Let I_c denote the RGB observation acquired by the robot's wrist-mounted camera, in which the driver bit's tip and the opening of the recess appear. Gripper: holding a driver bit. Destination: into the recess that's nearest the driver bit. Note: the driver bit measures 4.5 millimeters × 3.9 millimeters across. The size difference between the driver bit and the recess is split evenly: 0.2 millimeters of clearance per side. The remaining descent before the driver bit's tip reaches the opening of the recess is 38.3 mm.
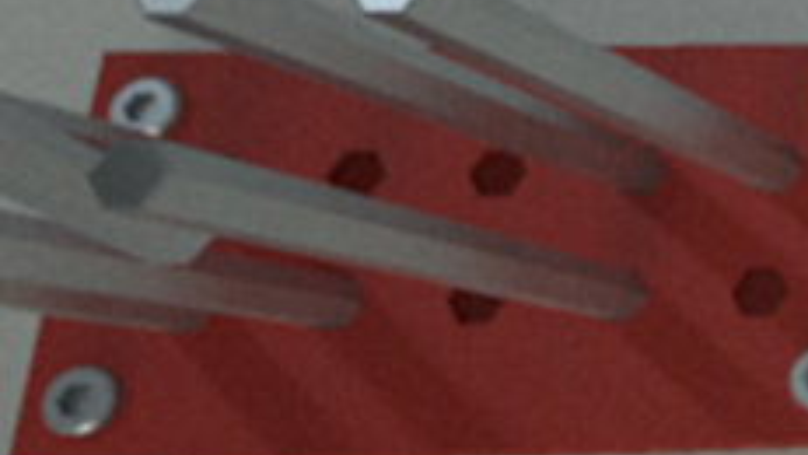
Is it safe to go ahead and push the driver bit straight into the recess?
No. Swing the driver bit's back end 9.1 degrees toward the bottom of the picture and 2.2 degrees toward the viewer, pivoting on its leading end. Then slide it straight in.
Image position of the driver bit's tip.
(181, 236)
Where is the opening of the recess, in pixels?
(477, 299)
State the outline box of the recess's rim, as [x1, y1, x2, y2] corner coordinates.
[447, 273, 506, 324]
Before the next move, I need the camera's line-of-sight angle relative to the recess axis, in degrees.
27.1 degrees
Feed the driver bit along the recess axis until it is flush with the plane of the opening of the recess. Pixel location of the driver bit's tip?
(477, 298)
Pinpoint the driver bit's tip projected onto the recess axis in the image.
(181, 237)
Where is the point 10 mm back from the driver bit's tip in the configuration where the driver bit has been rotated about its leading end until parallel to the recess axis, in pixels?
(73, 214)
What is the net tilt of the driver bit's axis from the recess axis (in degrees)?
9.4 degrees
